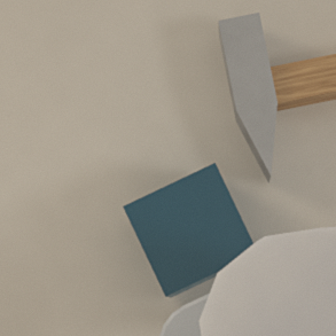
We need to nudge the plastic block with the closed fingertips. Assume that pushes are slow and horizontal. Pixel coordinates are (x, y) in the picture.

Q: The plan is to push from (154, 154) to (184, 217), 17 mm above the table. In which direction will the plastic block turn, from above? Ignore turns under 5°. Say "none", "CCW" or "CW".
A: none
